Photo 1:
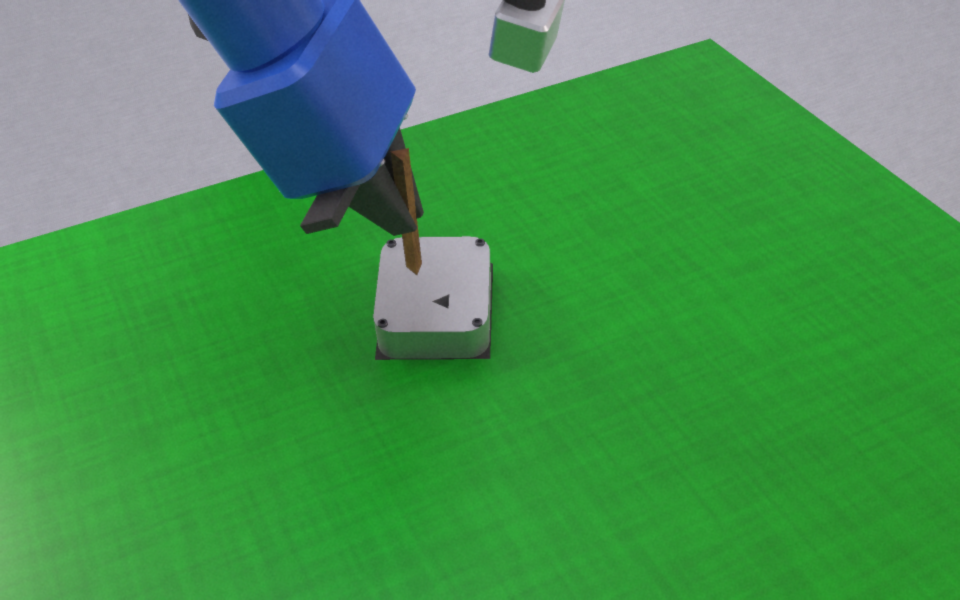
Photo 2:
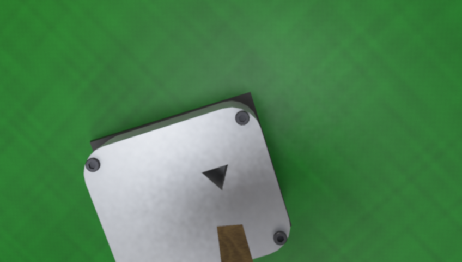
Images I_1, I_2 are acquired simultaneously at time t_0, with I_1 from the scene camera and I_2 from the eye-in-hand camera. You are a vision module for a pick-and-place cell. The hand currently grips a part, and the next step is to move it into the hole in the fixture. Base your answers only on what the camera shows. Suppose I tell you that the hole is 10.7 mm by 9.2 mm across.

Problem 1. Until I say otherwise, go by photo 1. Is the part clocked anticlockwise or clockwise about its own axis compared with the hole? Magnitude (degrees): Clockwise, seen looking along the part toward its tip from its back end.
Clockwise, 15°

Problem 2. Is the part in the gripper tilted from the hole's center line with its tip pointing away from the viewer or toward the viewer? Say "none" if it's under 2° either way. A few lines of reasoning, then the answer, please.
If it were straight, the part would be seen about 44° from end-on
It's seen about 40° from end-on
Its back end leans 44 - 40 = 4° toward the viewer, so its tip points away from the viewer
So: Away
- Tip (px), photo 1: (415, 268)
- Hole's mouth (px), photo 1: (443, 301)
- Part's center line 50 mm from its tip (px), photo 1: (406, 203)
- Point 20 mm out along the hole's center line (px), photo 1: (440, 275)
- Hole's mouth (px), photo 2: (217, 176)
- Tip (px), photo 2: (230, 232)
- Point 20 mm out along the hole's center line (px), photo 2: (215, 191)
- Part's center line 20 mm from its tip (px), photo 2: (234, 257)
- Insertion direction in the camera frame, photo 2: [0.00, -0.17, 0.99]
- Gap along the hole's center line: 26.5 mm
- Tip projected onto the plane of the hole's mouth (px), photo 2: (229, 205)
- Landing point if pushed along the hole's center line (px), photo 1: (419, 302)

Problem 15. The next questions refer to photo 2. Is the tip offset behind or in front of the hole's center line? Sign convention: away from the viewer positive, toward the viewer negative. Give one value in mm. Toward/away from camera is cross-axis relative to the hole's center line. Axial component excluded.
11.8
